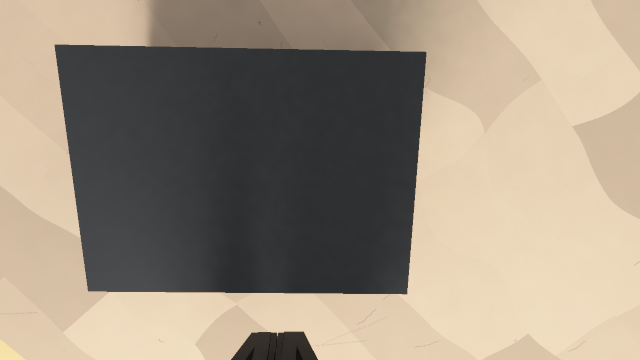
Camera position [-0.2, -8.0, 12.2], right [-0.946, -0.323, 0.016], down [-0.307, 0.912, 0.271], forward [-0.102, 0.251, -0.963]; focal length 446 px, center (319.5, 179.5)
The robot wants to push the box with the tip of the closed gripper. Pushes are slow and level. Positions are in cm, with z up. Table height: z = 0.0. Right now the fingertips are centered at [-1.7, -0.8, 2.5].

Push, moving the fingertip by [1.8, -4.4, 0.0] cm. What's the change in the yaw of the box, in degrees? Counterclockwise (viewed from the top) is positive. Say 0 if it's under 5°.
0

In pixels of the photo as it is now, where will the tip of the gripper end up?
[259, 171]

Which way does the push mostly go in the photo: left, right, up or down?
up

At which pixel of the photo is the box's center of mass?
[259, 154]

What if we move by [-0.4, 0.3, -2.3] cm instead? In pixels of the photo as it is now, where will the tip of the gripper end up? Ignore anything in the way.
[292, 316]

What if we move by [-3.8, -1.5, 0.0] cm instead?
[440, 343]

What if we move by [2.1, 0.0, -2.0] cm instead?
[213, 288]

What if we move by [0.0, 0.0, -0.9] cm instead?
[281, 330]

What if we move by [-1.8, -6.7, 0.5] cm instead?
[455, 131]
